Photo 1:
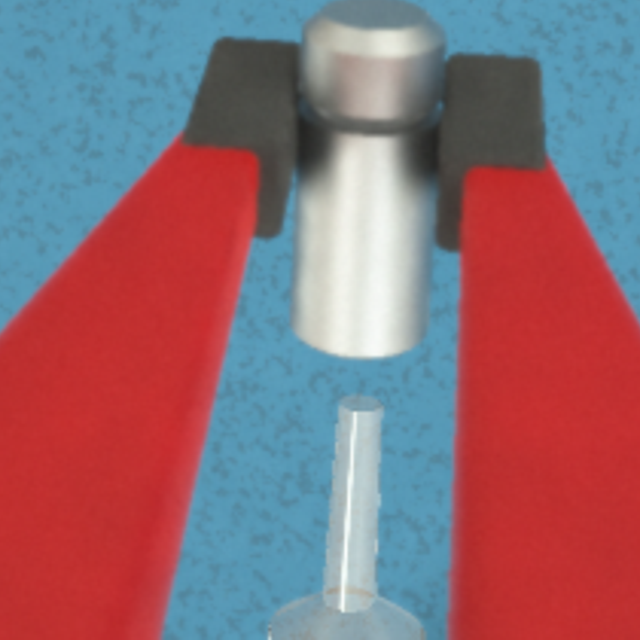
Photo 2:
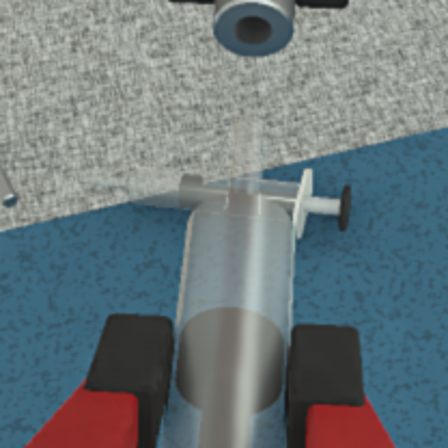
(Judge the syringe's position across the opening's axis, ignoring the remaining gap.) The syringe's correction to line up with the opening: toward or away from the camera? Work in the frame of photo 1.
Toward
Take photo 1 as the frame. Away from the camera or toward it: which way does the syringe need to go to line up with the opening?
toward
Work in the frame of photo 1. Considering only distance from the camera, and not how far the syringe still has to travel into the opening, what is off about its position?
It is too far from the camera
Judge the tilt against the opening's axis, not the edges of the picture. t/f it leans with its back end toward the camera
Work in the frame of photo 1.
true
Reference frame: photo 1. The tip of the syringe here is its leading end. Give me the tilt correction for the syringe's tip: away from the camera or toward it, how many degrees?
Toward the camera, 8°
